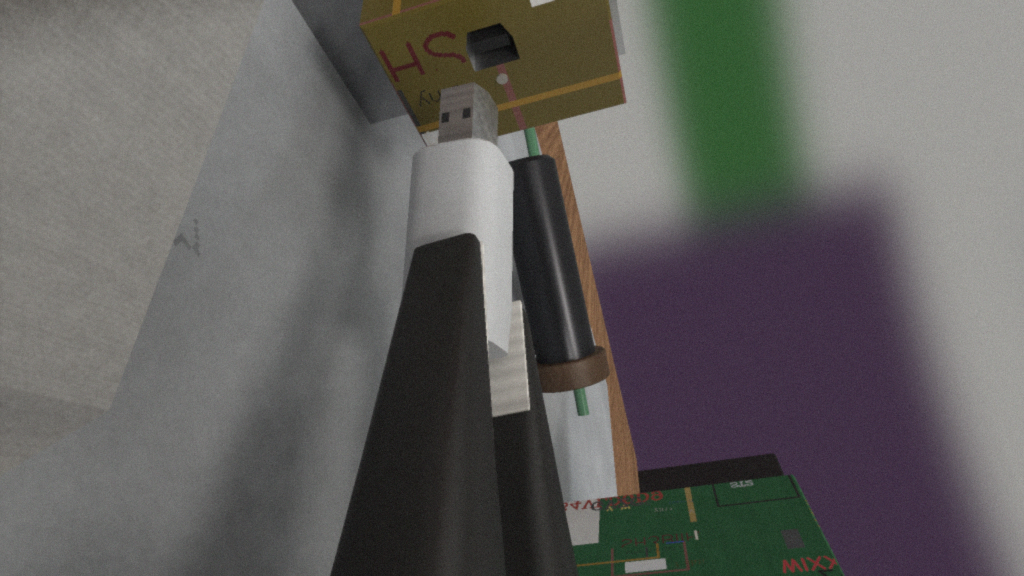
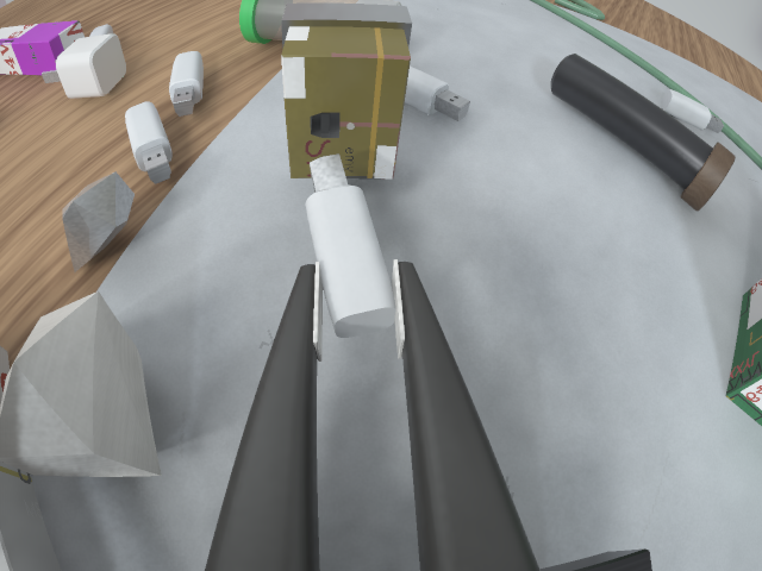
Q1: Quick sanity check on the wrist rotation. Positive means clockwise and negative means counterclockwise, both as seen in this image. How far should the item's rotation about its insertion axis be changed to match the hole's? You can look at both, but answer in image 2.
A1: 3°
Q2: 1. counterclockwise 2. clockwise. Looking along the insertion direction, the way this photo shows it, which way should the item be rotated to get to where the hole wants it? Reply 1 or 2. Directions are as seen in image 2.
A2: 2
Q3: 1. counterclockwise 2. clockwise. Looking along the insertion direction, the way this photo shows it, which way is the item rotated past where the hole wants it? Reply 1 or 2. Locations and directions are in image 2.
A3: 1
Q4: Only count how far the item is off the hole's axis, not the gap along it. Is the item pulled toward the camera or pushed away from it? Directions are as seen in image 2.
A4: pushed
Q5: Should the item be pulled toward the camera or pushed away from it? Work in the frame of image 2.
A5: pulled
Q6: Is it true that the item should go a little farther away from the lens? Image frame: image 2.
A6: No
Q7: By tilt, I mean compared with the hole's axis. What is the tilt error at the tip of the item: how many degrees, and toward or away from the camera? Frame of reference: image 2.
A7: 6° toward the camera
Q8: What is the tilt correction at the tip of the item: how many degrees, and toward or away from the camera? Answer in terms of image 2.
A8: 6° away from the camera
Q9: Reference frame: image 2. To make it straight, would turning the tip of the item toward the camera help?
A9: No
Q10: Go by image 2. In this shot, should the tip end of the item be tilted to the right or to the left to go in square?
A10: It should be tilted to the right.
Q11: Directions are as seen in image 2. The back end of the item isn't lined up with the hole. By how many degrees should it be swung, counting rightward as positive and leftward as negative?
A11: -13°
